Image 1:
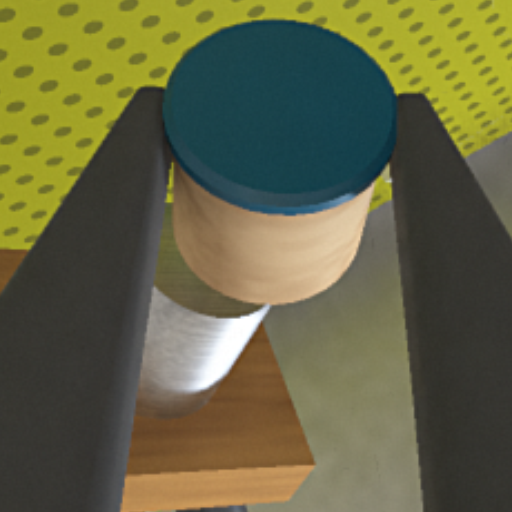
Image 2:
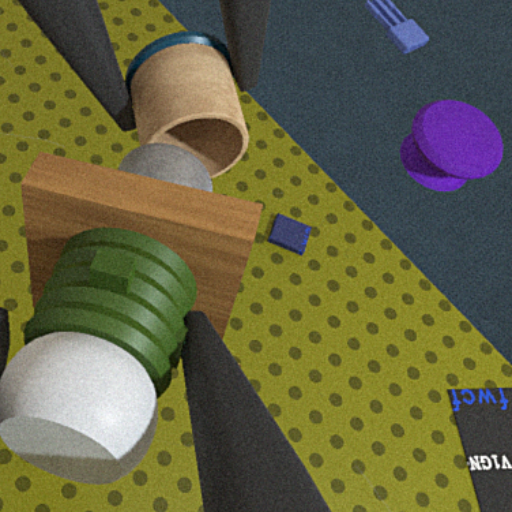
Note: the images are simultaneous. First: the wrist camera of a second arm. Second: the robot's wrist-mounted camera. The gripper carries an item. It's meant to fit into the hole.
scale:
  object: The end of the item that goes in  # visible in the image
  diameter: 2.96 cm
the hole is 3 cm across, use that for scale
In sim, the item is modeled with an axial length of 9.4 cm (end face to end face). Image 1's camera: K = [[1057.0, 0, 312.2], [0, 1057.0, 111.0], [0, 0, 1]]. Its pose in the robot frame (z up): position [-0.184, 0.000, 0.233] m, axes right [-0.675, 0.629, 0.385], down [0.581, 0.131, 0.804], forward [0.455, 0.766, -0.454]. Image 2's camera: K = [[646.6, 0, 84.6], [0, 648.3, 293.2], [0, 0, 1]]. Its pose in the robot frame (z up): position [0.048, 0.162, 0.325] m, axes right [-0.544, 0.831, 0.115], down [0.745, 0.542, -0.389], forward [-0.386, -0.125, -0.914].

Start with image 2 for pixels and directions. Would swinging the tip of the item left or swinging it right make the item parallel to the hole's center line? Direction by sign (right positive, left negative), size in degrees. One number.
-21.2
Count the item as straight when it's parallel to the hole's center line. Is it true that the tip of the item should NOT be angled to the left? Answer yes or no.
no
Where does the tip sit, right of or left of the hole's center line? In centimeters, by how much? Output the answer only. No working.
Left, 1.1 cm
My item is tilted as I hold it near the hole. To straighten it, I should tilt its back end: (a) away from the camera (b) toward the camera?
a
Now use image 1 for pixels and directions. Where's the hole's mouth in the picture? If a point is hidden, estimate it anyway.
(267, 220)
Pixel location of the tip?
(204, 257)
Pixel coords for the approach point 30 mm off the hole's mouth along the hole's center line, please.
(256, 300)
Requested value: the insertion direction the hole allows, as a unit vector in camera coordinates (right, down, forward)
[0.10, -0.61, -0.78]
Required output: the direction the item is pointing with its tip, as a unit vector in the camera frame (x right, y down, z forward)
[0.44, -0.74, -0.51]
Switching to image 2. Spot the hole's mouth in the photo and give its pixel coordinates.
(195, 151)
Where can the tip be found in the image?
(165, 180)
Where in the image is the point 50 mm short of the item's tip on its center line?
(117, 304)
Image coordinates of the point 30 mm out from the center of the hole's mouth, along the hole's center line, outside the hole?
(213, 231)
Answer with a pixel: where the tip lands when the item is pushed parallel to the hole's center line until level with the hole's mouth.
(160, 155)
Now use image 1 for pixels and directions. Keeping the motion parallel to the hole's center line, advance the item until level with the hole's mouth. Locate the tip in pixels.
(206, 230)
